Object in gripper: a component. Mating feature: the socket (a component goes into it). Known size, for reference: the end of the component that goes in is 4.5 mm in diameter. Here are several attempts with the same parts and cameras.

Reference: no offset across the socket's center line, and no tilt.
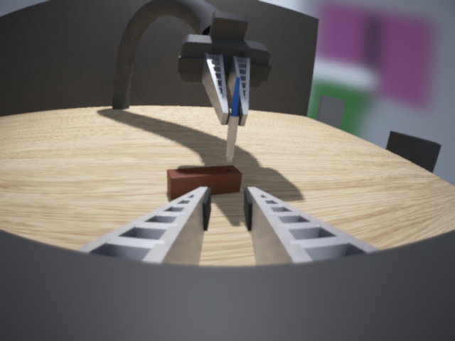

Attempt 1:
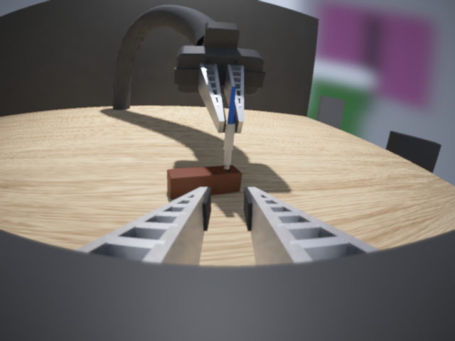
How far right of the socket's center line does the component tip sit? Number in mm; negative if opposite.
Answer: -1.6
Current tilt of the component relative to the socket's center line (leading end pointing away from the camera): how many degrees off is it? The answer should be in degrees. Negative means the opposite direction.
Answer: -6.8

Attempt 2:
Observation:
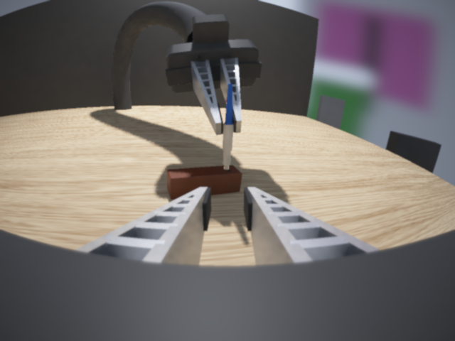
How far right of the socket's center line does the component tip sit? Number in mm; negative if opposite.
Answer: -1.8
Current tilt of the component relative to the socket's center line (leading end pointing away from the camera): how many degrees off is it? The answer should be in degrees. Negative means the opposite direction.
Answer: 2.8

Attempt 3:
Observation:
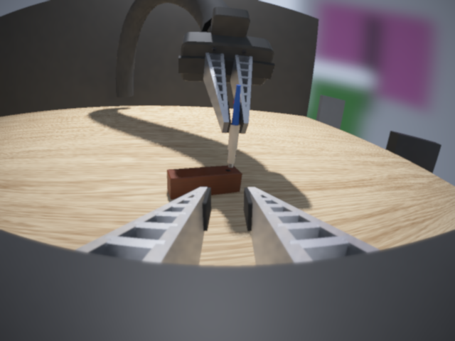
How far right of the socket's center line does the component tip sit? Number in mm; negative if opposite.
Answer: 2.0
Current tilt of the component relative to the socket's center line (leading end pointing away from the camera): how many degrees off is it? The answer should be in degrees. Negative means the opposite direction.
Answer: 6.1

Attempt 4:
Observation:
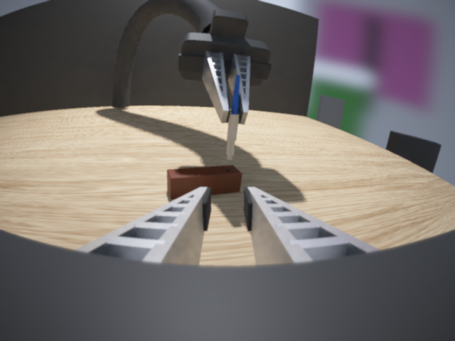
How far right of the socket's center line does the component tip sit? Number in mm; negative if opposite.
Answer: 0.1
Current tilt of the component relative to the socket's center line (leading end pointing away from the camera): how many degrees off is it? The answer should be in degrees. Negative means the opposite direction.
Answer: -0.4
